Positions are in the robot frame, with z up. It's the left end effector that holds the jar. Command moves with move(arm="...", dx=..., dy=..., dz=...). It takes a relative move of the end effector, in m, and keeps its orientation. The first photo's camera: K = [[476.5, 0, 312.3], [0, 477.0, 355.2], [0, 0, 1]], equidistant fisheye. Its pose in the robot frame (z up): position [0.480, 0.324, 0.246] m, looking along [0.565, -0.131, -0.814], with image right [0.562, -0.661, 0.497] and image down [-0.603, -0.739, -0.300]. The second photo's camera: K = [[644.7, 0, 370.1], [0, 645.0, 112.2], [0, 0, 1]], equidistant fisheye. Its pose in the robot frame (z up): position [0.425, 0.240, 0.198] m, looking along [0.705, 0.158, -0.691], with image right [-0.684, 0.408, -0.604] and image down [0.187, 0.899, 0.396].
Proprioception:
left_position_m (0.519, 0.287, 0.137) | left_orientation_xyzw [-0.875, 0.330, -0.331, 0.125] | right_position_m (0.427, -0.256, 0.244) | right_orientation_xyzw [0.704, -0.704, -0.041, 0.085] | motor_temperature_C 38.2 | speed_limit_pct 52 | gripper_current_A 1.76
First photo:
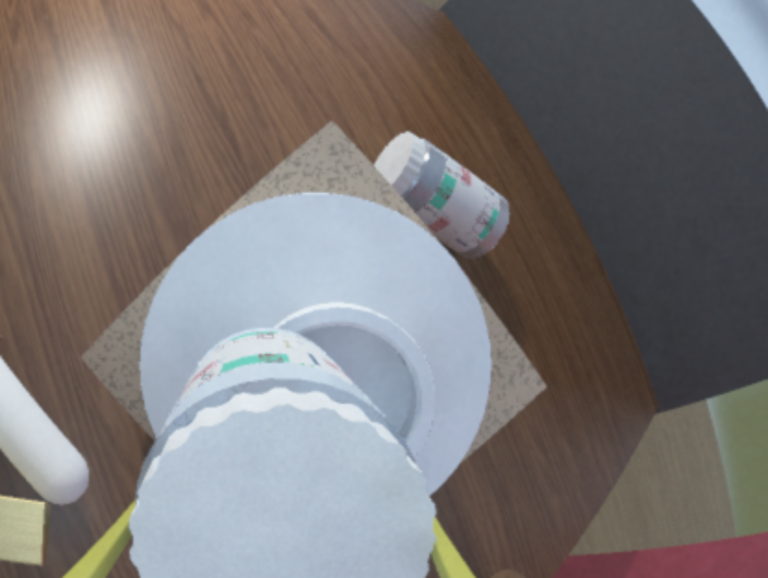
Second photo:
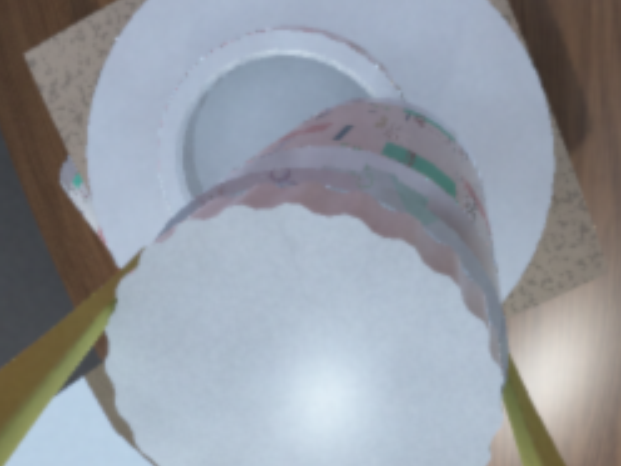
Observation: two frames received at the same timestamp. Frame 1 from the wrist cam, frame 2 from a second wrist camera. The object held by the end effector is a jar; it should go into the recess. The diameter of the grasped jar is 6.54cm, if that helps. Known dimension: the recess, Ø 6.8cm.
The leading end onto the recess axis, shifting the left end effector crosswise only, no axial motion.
move(arm="left", dx=0.016, dy=-0.021, dz=0.014)
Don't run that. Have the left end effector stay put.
move(arm="left", dx=0.000, dy=0.000, dz=0.000)
